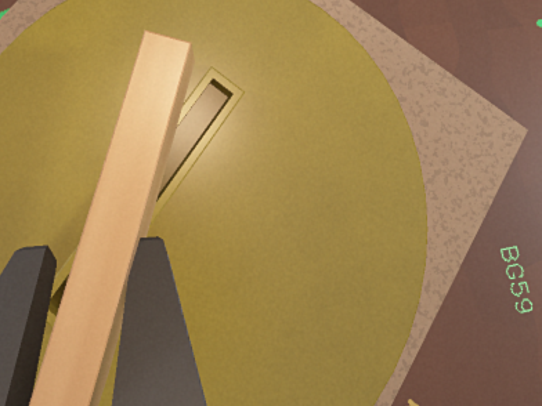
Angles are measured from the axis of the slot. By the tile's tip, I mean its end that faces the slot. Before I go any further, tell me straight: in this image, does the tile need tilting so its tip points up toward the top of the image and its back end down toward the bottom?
No
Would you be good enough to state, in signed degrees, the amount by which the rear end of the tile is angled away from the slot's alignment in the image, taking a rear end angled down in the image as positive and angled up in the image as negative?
+3.0°
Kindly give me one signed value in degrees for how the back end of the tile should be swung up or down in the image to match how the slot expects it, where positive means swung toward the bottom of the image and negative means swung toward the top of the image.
-3.0°
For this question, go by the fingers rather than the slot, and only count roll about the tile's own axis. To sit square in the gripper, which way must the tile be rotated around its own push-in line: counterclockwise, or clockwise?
It must be rotated counterclockwise, by 18.7 degrees.
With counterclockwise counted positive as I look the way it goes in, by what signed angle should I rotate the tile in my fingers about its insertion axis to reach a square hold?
18.7°
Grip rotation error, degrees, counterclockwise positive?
-18.7°
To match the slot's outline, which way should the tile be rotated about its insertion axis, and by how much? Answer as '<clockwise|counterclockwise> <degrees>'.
clockwise 22.1
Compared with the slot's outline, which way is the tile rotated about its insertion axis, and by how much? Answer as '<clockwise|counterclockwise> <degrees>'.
counterclockwise 22.1
